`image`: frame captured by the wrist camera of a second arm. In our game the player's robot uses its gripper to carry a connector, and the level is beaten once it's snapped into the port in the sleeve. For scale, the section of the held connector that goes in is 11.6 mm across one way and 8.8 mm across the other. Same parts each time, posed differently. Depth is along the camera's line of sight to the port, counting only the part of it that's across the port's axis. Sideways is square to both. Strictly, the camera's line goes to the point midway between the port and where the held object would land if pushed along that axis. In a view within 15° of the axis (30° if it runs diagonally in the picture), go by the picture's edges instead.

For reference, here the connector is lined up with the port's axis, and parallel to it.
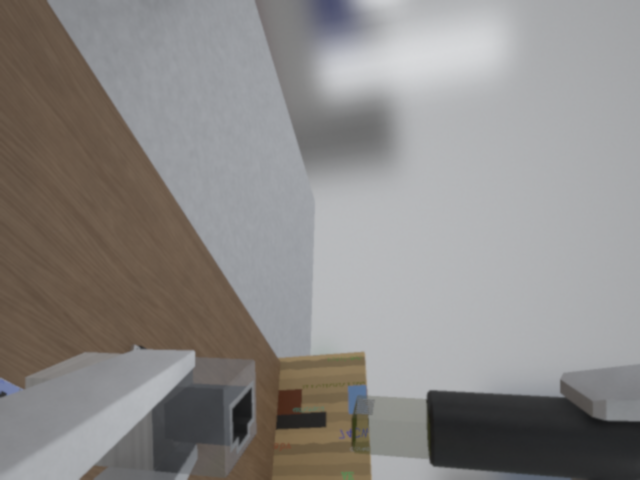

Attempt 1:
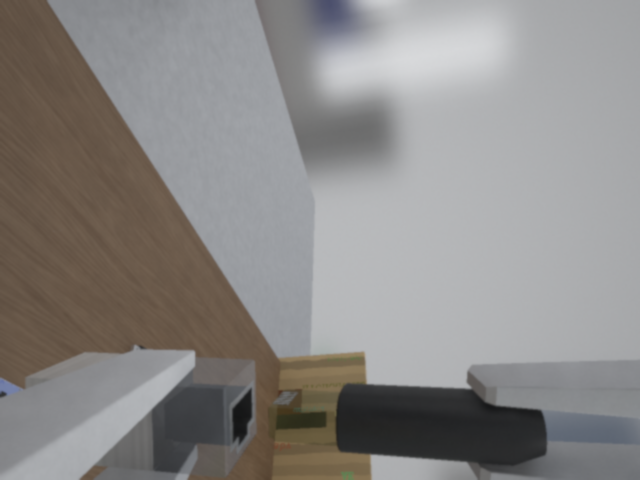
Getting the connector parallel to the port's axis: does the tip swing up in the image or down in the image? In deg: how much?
Up, 0.3°
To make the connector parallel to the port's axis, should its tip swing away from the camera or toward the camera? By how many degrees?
Toward, 2.6°
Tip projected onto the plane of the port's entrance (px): (249,410)

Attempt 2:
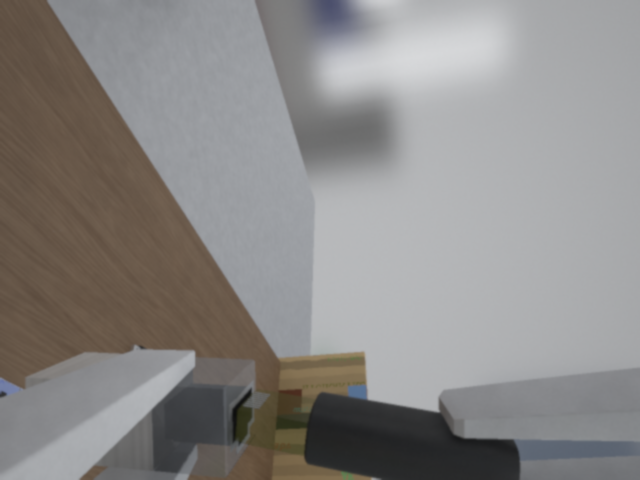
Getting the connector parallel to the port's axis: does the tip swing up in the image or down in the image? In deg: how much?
Down, 6.2°
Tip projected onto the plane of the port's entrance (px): (242,412)

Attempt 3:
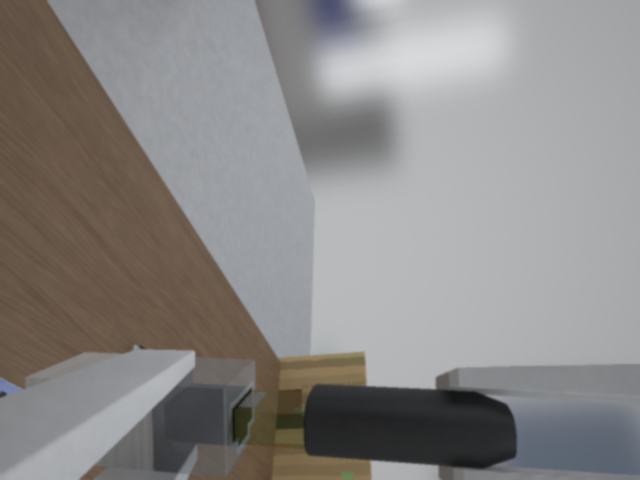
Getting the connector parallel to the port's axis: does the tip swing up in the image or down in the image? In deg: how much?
Up, 0.4°
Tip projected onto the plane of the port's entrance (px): (242,413)

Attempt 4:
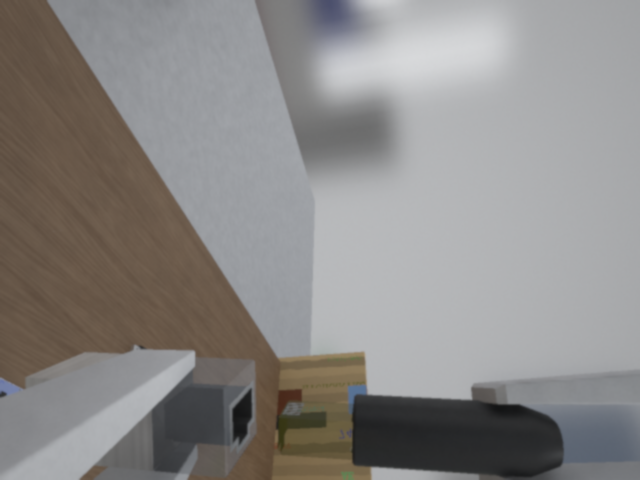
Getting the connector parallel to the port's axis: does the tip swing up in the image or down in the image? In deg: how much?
Up, 0.6°
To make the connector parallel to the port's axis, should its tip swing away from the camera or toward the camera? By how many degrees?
Away, 4.3°
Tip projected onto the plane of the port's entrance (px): (242,421)

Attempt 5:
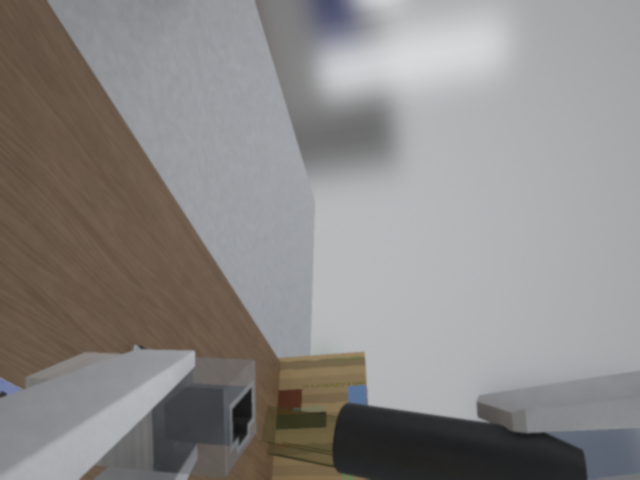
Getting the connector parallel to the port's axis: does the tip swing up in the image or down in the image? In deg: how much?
Down, 4.8°
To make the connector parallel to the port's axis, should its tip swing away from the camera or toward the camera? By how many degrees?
Toward, 10.4°
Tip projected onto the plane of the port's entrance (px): (236,421)

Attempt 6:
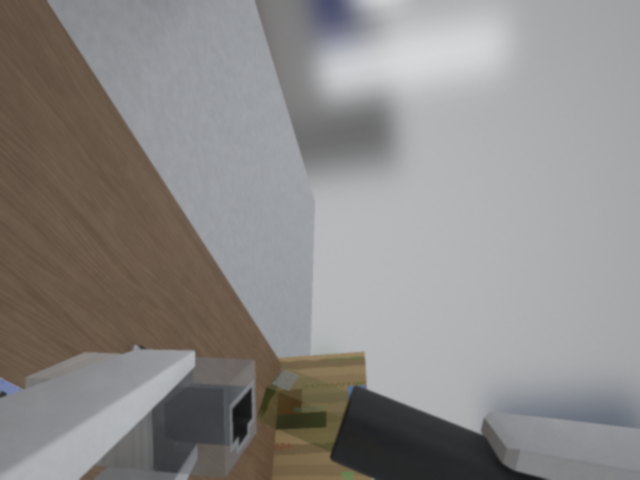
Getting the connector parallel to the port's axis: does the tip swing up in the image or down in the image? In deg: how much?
Down, 17.6°
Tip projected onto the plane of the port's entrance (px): (229,388)

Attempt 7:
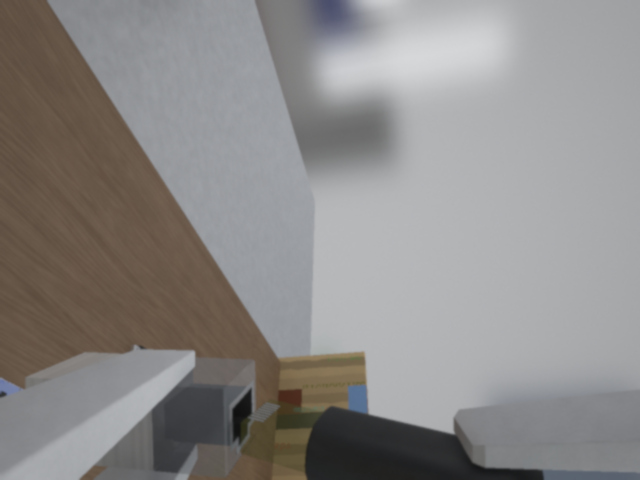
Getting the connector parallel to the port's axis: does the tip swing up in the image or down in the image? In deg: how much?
Down, 9.0°
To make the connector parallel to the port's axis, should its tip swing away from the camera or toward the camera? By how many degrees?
Toward, 8.8°
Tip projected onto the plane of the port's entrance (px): (239,423)
